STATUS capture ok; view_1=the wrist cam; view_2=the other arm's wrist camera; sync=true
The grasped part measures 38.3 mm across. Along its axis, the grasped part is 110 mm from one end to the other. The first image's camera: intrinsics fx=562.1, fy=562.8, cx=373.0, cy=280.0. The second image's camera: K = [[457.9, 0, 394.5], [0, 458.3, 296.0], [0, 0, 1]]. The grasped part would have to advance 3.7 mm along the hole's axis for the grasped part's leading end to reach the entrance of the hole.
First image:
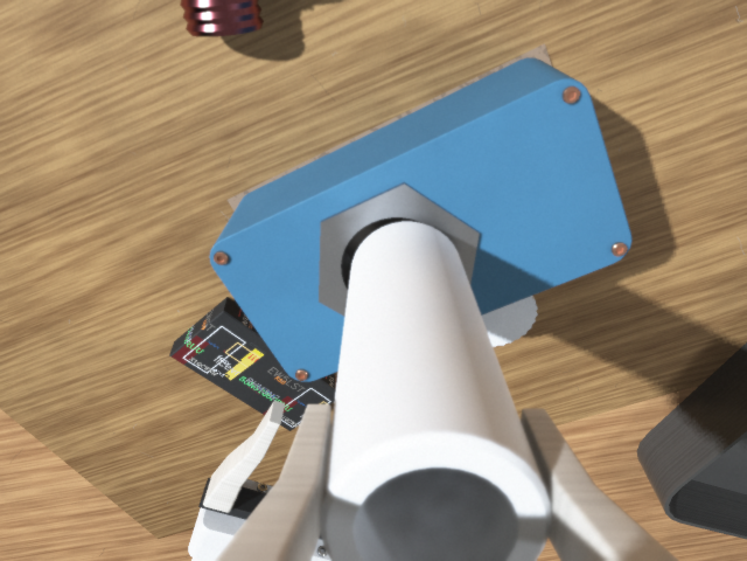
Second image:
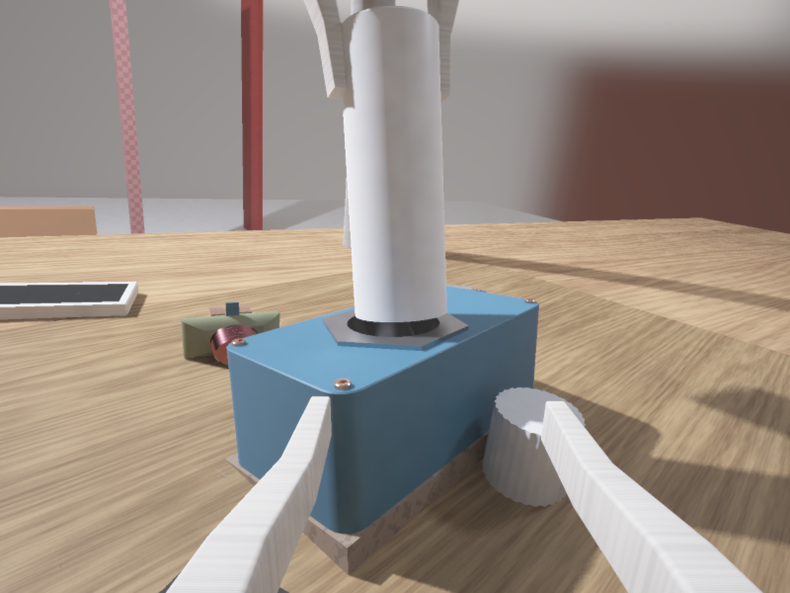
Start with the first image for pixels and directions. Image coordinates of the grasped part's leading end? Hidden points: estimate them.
(406, 274)
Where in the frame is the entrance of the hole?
(396, 268)
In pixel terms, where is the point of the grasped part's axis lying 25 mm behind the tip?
(409, 306)
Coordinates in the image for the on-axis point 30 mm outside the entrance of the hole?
(398, 314)
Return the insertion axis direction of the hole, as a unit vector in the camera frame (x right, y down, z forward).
[0.01, -0.48, 0.88]
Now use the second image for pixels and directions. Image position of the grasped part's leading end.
(401, 312)
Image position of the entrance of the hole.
(393, 321)
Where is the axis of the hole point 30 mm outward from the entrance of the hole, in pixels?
(392, 250)
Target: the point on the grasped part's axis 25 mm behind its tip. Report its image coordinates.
(398, 252)
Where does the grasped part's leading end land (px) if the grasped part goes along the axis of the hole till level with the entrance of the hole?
(401, 321)
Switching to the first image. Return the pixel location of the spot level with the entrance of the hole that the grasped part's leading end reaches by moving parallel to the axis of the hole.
(405, 269)
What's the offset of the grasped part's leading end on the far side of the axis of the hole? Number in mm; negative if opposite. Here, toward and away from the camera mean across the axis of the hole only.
0.7
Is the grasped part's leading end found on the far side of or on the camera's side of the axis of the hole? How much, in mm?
0.7 mm to the far side
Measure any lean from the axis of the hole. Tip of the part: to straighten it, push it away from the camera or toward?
Toward
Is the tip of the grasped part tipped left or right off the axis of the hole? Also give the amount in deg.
1 deg left
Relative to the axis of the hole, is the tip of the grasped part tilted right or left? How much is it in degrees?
1 deg left
